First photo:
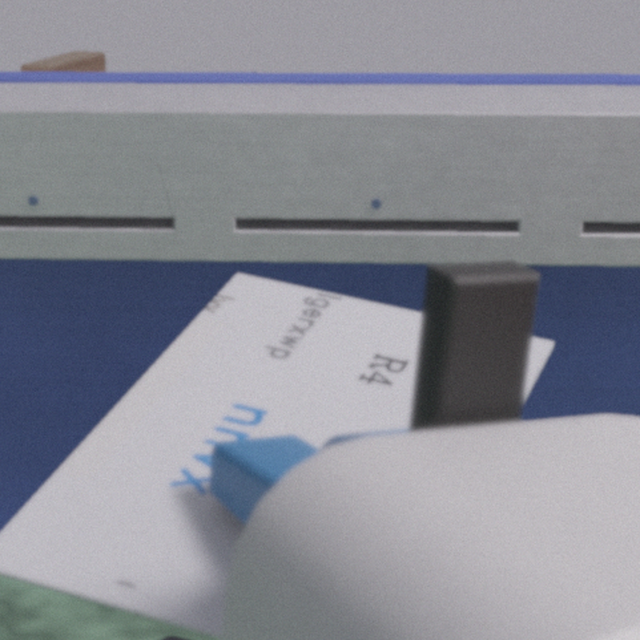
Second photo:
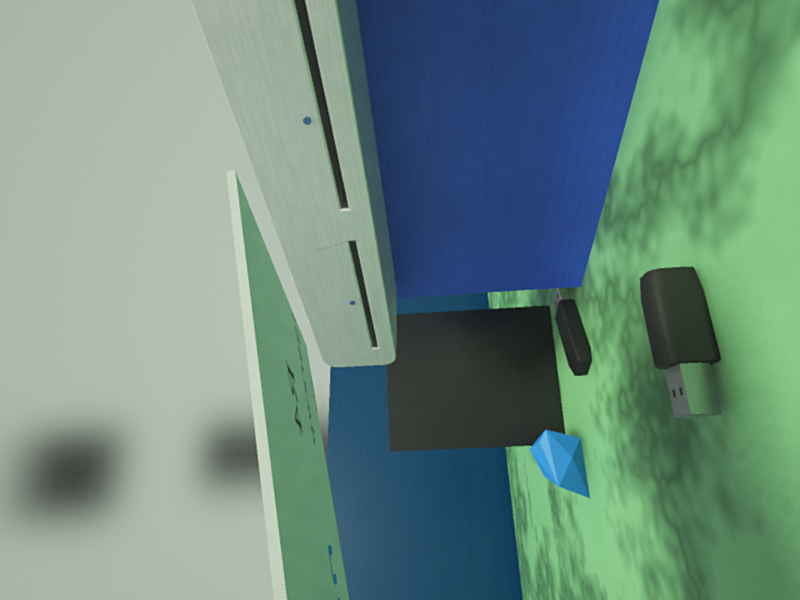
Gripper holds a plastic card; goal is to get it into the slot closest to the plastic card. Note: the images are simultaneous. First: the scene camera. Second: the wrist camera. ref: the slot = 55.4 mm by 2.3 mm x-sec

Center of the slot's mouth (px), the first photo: x=376, y=226
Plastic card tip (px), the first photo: x=391, y=308
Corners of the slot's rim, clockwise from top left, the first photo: x=235, y=218, x=518, y=221, x=518, y=233, x=235, y=230
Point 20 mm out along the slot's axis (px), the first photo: x=373, y=250
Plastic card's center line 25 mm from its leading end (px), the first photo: x=338, y=382
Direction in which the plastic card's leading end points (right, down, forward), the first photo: [0.37, -0.46, 0.81]
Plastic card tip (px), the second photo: x=279, y=285
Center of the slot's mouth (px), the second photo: x=325, y=118
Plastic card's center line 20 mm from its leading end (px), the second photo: x=298, y=410
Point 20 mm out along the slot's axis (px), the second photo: x=315, y=164
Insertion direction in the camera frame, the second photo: [0.00, -0.74, 0.67]
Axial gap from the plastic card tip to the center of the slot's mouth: 60.0 mm
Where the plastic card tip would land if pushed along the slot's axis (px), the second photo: x=321, y=103
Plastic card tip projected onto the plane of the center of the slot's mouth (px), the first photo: x=395, y=225
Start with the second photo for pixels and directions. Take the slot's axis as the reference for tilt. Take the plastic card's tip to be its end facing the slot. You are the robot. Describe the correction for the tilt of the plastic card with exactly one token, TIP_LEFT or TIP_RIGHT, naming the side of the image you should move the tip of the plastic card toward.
TIP_RIGHT
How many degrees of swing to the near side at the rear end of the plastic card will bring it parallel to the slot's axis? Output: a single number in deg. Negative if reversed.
11.9
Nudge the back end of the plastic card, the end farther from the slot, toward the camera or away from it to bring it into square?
Toward the camera
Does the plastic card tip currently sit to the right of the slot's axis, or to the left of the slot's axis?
Left
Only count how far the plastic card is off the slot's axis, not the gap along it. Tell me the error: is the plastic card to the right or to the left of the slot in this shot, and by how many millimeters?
To the left, 1.6 millimeters
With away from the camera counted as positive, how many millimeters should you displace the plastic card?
3.5 mm
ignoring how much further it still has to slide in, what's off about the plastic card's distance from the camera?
it's too close
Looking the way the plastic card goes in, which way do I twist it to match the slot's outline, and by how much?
Counterclockwise, 5.2°
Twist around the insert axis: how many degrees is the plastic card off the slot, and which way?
5.2°, clockwise
